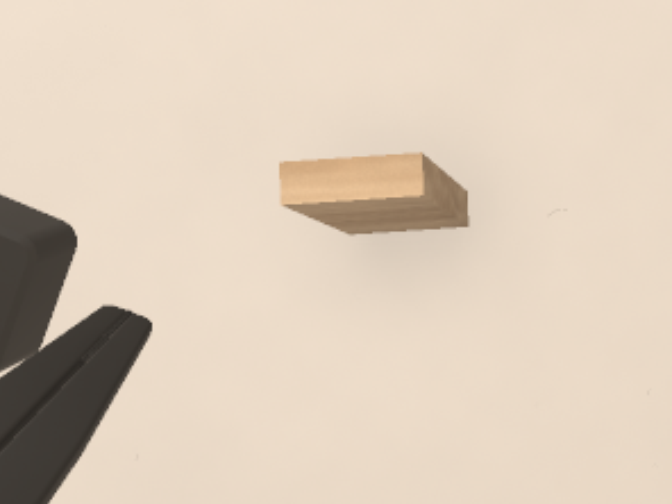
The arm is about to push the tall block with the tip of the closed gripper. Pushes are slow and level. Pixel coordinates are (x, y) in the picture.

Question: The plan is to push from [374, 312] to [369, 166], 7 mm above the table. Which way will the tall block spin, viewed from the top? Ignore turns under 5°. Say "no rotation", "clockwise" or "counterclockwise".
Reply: clockwise
